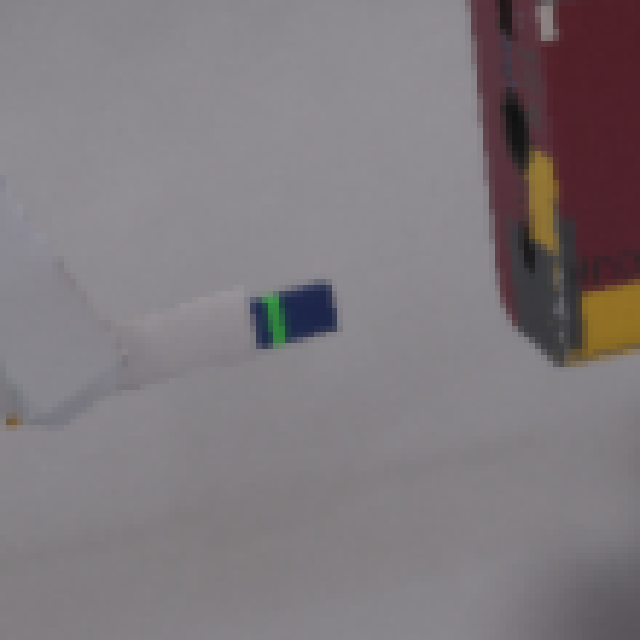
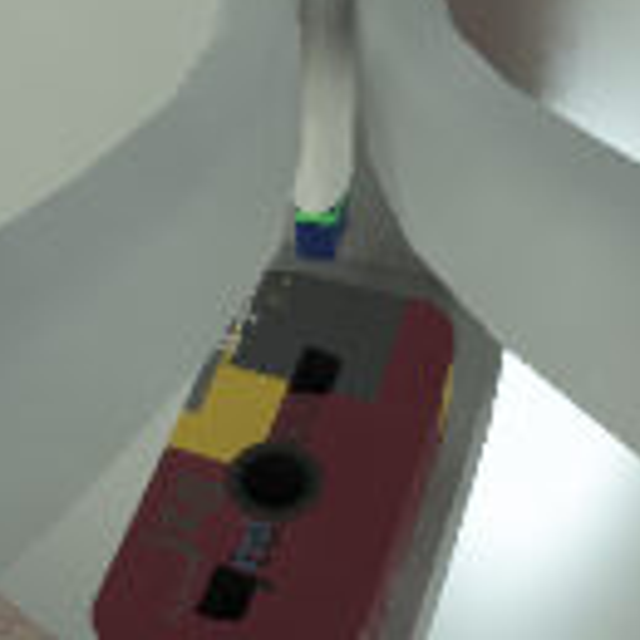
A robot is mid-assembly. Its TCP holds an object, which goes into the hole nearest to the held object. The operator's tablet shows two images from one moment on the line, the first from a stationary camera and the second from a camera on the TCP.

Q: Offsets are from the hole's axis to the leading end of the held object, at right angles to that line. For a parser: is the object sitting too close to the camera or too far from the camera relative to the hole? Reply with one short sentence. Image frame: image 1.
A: It is too far from the camera.

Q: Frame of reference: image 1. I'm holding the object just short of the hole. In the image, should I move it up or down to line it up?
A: up

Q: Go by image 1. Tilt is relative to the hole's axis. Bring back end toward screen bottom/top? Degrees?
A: Toward screen top, 2.9°

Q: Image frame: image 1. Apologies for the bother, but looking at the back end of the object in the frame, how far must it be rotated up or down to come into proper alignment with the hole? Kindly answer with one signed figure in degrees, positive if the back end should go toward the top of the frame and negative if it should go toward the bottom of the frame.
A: +2.9°

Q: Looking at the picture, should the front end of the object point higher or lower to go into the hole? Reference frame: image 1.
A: lower
